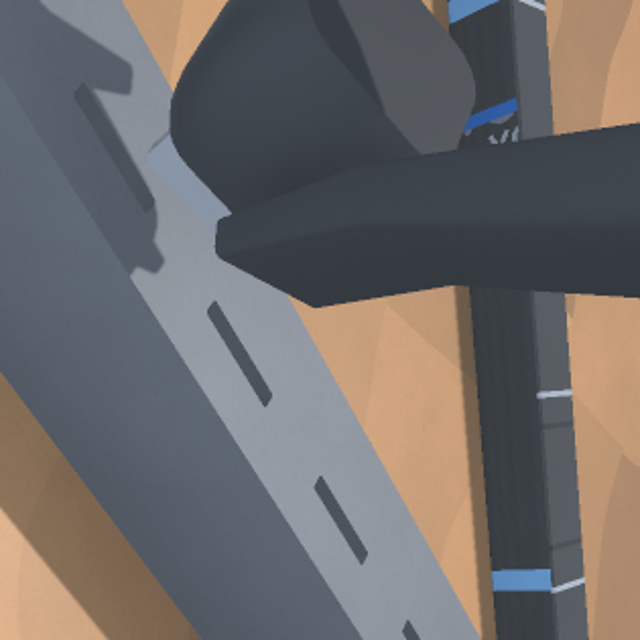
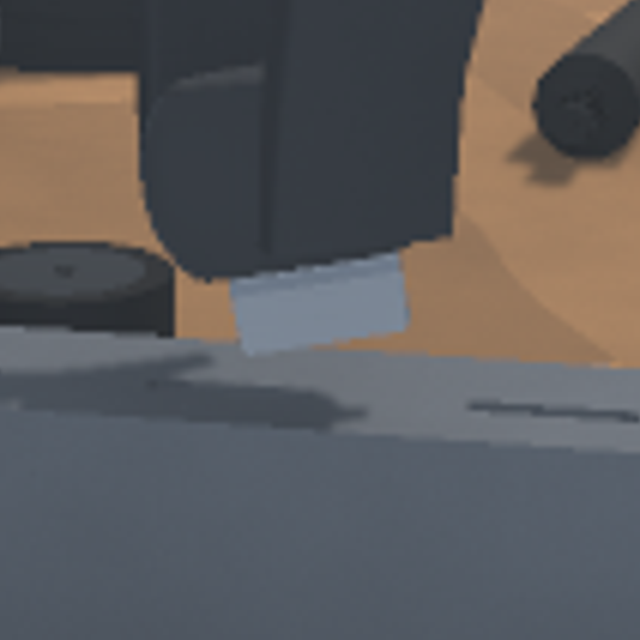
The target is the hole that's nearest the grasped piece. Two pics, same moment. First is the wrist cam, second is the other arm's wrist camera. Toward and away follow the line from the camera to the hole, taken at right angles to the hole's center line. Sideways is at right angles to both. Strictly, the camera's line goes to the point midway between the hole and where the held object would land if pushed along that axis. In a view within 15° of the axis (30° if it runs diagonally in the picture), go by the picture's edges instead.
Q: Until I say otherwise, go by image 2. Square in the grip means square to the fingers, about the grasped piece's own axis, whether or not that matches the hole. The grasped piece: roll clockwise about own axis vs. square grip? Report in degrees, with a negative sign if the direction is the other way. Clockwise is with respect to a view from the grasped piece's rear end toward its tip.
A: 30
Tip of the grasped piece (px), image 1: [193, 203]
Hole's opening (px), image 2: [231, 389]
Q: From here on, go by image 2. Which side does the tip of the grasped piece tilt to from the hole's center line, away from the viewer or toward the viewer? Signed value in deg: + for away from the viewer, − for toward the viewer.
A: -6
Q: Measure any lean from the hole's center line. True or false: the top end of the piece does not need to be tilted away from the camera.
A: True
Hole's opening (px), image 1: [115, 150]
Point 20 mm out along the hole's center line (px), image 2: [232, 215]
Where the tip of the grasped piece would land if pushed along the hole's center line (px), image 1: [153, 219]
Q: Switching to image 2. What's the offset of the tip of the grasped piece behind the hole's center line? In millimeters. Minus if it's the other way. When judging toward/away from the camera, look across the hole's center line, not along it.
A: -2.9
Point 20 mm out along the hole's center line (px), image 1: [242, 83]
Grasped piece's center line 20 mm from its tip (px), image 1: [317, 107]
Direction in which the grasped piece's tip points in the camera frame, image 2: [0.17, 0.98, 0.14]
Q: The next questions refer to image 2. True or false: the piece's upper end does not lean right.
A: true
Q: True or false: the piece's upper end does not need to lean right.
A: false
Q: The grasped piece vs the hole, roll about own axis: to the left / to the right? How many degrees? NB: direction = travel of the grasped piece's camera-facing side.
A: 3° right
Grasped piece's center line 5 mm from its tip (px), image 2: [319, 296]
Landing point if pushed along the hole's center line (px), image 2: [326, 398]
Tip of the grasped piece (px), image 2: [327, 340]
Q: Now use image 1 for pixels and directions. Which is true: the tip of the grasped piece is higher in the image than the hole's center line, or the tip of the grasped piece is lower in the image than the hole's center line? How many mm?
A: 10.5 mm lower
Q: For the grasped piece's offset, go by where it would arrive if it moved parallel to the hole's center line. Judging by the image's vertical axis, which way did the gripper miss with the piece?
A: Down
